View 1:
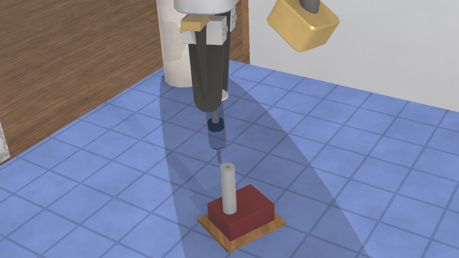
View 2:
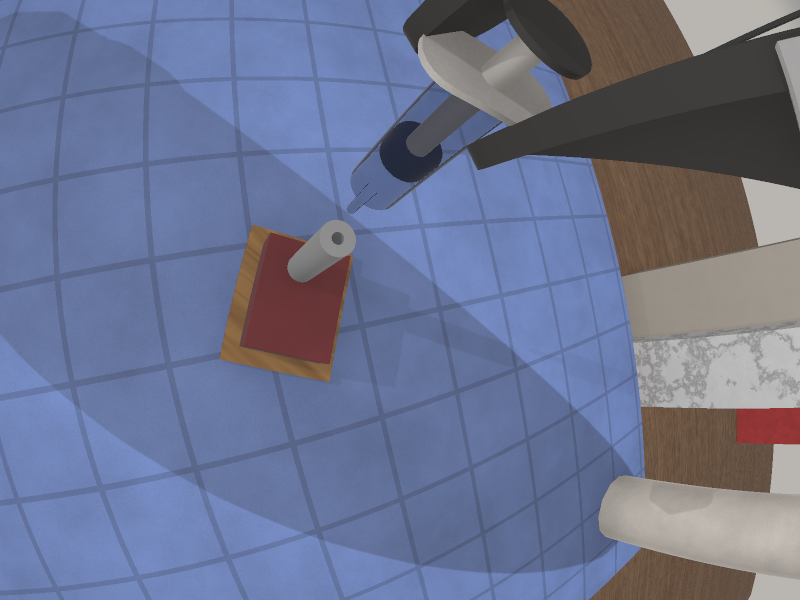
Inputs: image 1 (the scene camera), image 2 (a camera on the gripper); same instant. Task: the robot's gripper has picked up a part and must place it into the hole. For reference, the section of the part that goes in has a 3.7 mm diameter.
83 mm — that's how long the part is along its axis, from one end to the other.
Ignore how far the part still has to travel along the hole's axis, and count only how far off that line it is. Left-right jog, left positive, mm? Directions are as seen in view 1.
-6.4 mm
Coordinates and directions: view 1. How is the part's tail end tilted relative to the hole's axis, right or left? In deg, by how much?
1 degree left
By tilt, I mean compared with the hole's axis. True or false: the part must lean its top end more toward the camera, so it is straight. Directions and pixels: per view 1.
False
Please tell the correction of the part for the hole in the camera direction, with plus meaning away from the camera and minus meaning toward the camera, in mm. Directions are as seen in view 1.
+3.9 mm
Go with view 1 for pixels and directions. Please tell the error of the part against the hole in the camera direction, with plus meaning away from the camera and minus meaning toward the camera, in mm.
-3.9 mm
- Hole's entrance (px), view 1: (227, 166)
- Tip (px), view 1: (219, 162)
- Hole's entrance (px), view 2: (337, 238)
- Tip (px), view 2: (351, 209)
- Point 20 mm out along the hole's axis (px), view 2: (361, 219)
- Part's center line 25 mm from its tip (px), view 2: (386, 175)
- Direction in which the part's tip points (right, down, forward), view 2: [-0.46, 0.16, 0.87]
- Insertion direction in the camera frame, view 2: [-0.46, 0.13, 0.88]
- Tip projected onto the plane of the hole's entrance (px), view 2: (342, 217)
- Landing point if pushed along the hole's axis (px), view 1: (220, 169)
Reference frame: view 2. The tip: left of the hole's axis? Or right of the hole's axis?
Right
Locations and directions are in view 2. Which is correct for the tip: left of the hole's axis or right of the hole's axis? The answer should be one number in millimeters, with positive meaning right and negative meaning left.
1.3
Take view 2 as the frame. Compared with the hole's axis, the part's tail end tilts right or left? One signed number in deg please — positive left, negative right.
0
